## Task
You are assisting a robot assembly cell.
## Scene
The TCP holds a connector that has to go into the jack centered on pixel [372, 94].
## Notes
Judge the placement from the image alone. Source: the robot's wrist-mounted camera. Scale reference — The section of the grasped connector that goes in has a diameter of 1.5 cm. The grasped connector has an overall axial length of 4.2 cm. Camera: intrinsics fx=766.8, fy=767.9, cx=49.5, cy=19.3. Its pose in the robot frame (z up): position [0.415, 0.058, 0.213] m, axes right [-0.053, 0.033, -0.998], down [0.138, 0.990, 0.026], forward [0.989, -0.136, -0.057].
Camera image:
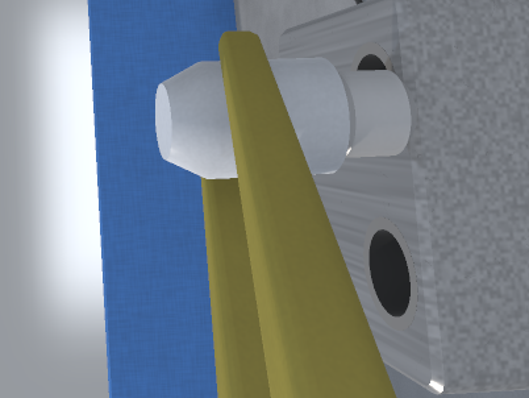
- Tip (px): x=400, y=111
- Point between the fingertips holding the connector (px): x=224, y=80
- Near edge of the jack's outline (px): x=392, y=93
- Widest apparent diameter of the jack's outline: 81 px
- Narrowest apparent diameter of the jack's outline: 38 px
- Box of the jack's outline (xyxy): [354, 54, 393, 134]
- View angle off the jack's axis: 64 degrees
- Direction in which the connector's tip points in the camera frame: [1.00, -0.03, 0.07]
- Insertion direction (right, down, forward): [1.00, -0.03, 0.06]
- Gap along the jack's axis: 2.2 mm
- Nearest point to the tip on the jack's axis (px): x=361, y=94
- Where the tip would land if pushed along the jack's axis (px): x=412, y=111
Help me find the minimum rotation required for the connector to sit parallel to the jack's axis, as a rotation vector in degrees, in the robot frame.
[0, 1, 0]
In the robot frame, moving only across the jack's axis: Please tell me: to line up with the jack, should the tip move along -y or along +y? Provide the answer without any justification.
-y
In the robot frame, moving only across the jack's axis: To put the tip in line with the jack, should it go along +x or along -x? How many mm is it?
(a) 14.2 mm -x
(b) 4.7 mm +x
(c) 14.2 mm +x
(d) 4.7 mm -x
c
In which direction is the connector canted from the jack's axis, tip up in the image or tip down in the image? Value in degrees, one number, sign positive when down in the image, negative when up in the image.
0
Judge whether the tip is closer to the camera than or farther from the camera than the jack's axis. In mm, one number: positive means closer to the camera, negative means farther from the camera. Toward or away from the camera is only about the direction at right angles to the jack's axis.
14.2
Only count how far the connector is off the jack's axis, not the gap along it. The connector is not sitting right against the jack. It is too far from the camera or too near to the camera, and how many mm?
Too near to the camera, by 14.2 mm.
